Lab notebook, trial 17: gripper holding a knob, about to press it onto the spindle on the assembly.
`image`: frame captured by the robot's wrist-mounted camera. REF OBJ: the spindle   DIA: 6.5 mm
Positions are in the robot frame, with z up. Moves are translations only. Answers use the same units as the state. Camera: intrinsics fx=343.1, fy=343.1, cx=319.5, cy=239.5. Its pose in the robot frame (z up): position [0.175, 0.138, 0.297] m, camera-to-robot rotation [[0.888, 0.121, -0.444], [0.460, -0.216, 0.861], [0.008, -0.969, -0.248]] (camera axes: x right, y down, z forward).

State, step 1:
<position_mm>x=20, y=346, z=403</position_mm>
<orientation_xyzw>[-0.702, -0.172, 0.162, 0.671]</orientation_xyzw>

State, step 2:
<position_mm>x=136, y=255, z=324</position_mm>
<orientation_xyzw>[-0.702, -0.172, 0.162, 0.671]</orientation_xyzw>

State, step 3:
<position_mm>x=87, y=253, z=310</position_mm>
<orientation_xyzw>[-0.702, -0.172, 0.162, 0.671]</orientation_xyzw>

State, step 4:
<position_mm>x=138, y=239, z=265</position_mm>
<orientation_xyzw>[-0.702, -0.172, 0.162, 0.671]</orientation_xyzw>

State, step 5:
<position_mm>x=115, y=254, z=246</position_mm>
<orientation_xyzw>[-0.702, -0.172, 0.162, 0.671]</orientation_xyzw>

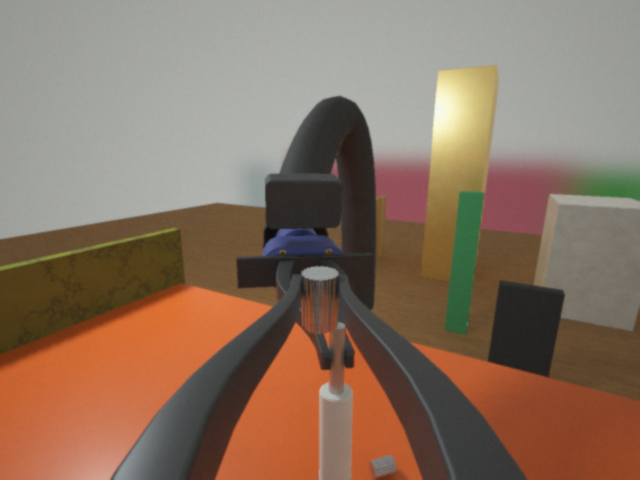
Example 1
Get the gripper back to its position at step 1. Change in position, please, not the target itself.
x=-95, y=92, z=157
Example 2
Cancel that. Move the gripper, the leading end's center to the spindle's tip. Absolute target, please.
x=121, y=258, z=245
